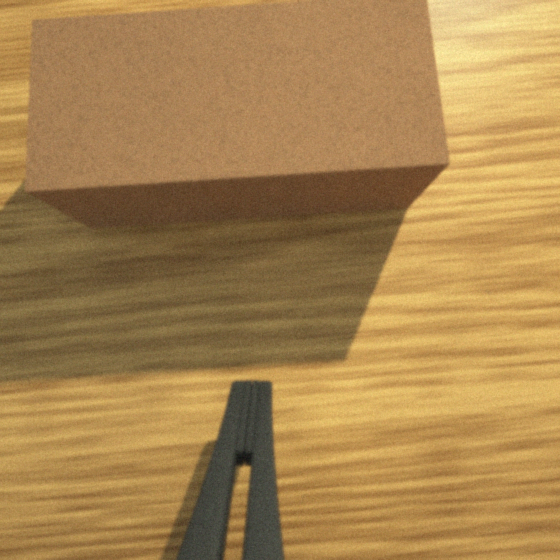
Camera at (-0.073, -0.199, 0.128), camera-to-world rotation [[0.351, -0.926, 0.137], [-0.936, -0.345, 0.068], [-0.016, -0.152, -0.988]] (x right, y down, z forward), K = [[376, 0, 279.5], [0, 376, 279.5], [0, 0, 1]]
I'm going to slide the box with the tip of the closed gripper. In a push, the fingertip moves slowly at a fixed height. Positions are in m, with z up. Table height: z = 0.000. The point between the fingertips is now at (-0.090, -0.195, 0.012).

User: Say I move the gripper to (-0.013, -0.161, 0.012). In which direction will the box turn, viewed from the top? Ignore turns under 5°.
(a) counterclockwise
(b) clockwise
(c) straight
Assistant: c

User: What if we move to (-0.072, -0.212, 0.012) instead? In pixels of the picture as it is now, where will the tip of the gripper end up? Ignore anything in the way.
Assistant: (327, 347)

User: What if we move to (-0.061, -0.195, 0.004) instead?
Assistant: (286, 297)

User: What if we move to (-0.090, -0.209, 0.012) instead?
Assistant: (296, 403)

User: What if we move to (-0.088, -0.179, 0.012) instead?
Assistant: (208, 359)
